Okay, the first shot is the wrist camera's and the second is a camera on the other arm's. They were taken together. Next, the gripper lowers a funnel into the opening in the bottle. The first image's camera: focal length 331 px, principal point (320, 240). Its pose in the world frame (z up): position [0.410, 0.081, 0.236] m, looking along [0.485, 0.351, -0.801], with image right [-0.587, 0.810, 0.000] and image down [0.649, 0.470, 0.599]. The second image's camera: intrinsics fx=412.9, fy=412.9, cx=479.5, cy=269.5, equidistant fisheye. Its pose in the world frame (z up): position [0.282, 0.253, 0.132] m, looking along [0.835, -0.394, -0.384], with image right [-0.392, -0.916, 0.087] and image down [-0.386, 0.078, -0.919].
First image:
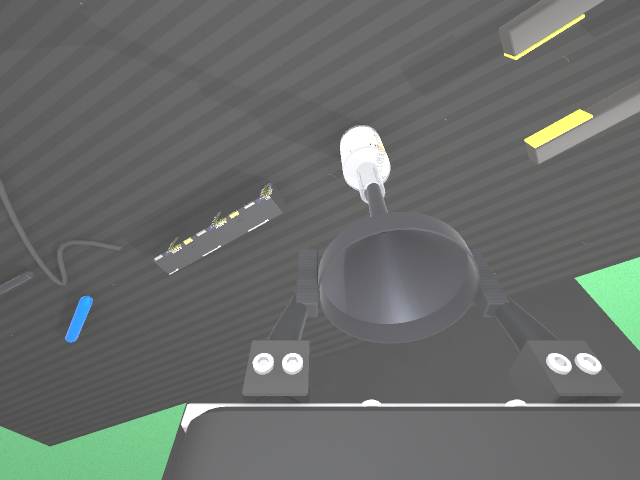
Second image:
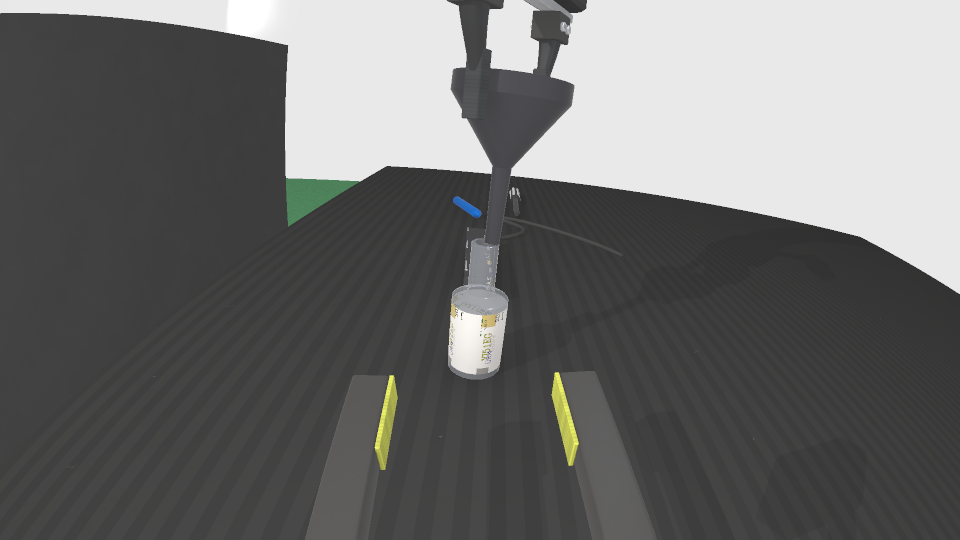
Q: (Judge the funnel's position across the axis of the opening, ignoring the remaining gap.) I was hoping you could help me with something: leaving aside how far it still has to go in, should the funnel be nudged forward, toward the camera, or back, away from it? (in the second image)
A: back

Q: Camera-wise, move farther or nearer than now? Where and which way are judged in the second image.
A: Farther

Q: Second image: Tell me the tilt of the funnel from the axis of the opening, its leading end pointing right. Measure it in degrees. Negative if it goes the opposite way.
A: -2

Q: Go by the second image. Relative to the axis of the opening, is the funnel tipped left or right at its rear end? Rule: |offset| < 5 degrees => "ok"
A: ok

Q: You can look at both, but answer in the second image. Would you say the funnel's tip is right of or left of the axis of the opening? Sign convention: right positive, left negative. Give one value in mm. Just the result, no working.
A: 3.4

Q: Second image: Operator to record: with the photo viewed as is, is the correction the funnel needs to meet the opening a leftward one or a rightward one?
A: Leftward

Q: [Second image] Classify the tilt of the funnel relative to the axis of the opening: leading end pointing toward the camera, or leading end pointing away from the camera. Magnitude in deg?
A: toward, 1 degree

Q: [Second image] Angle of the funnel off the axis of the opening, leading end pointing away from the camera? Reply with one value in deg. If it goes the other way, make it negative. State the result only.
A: -1

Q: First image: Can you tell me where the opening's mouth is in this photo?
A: (372, 193)

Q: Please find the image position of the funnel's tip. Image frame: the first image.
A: (373, 189)

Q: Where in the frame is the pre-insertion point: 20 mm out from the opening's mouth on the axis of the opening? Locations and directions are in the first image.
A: (377, 211)

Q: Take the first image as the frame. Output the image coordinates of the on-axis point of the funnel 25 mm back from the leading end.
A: (378, 210)

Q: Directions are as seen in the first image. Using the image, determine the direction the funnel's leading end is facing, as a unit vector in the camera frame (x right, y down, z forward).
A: [0.03, -0.58, 0.81]

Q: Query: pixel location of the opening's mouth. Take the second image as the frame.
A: (485, 242)

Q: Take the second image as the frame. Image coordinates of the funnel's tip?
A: (492, 242)

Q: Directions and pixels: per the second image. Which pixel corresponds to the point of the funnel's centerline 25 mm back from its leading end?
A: (498, 196)

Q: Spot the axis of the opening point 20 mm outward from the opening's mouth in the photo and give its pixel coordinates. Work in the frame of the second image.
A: (489, 206)

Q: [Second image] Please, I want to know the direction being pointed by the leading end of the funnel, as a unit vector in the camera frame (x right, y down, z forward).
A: [-0.12, 0.92, 0.37]

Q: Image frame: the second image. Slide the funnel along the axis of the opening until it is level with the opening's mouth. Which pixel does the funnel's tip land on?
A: (491, 244)

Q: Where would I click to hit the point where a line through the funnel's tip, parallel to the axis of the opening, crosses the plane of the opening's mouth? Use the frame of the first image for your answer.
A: (373, 188)
